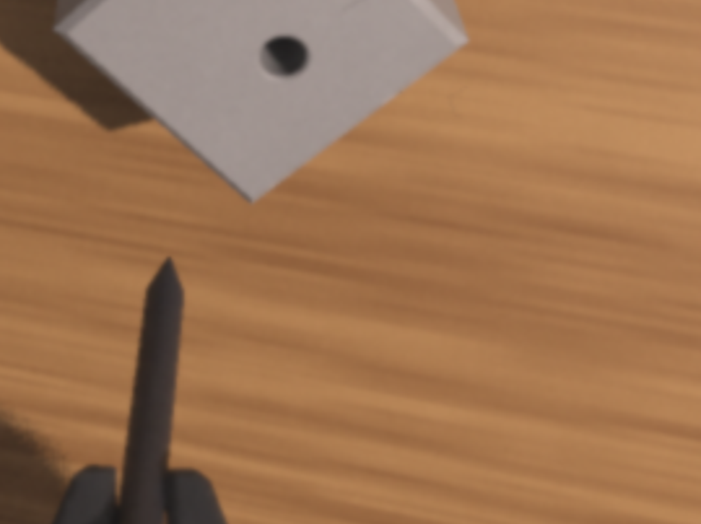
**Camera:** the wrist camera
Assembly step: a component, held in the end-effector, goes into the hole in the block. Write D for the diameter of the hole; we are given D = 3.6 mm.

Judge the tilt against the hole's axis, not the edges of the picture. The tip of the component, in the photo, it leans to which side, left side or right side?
right
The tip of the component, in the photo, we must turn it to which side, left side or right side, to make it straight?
left
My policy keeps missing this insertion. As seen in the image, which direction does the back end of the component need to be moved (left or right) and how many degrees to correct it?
Right, 4 degrees
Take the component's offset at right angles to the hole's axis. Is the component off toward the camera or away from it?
away
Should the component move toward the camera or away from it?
toward
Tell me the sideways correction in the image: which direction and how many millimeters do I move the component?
Right, 9.4 mm
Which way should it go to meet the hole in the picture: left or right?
Right
